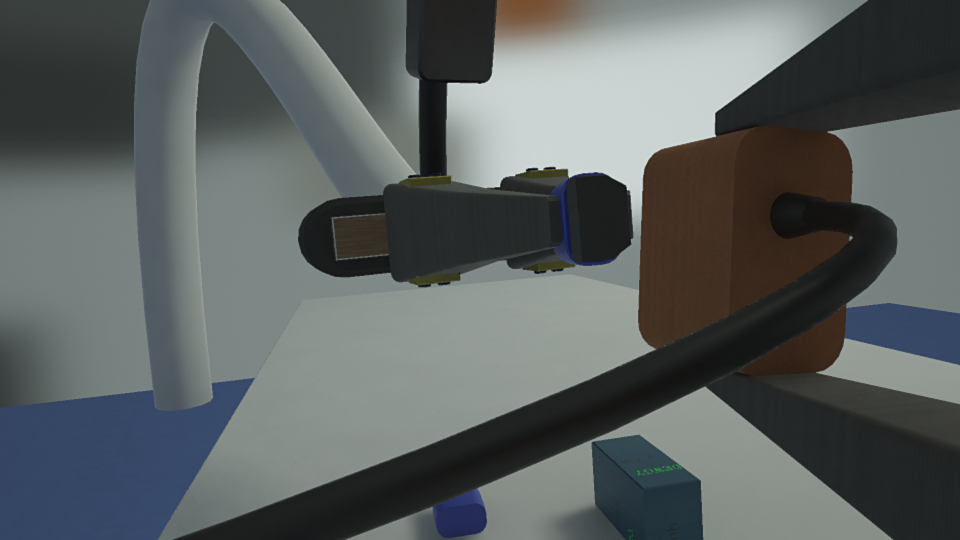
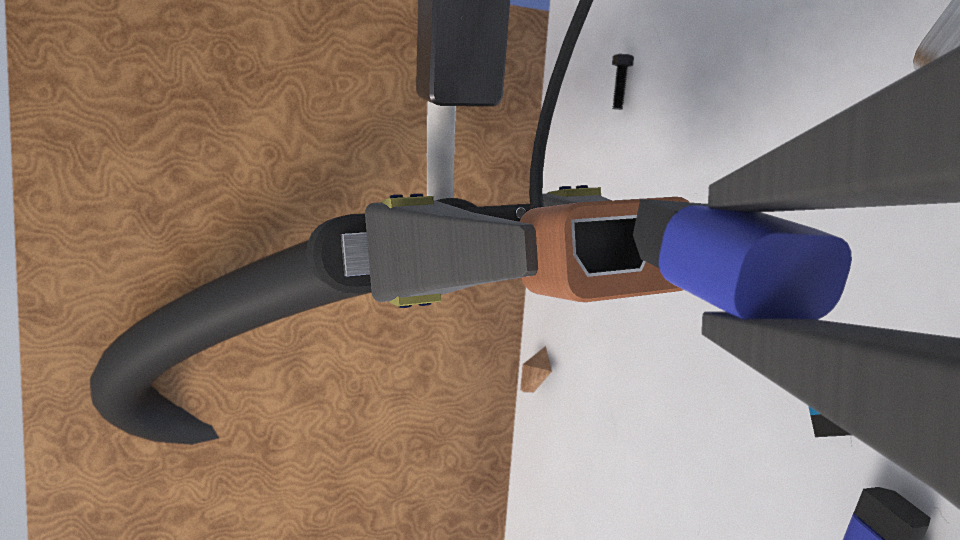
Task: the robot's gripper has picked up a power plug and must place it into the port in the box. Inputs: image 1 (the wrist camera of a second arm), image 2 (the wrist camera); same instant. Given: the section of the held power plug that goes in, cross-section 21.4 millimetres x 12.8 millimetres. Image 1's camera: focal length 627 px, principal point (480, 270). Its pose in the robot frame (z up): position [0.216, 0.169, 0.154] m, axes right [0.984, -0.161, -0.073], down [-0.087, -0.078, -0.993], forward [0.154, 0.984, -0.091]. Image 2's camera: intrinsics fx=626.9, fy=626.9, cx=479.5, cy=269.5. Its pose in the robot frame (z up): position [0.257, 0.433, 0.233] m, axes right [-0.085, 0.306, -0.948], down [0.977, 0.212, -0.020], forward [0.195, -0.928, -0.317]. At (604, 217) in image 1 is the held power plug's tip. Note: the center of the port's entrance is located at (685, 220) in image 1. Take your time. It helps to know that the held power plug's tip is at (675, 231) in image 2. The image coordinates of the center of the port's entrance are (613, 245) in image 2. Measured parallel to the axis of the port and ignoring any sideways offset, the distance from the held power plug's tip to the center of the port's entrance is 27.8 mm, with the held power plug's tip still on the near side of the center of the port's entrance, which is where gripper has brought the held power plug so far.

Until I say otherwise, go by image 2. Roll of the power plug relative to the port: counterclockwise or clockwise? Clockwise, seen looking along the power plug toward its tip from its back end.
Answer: clockwise
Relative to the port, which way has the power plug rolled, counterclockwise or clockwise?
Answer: clockwise
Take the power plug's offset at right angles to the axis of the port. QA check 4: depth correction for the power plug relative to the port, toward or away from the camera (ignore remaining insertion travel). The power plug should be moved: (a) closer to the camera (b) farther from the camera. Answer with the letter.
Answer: b
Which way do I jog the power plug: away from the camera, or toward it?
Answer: away
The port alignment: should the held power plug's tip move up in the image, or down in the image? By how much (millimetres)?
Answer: down, 3.2 mm
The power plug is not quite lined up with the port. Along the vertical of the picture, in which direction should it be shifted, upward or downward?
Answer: Downward
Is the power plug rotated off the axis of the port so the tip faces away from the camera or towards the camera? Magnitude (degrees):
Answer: towards, 1 degree
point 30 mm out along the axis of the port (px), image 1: (611, 223)
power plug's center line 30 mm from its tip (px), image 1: (577, 221)
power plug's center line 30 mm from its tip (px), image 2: (783, 274)
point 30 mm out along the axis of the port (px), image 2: (688, 245)
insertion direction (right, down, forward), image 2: [-0.33, -0.04, 0.94]
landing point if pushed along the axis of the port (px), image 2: (607, 233)
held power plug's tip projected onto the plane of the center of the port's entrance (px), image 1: (672, 212)
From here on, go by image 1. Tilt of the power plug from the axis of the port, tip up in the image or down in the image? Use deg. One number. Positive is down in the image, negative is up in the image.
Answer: -1
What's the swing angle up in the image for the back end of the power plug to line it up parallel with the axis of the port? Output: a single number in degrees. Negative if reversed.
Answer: 1
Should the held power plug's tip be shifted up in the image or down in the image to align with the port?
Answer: down
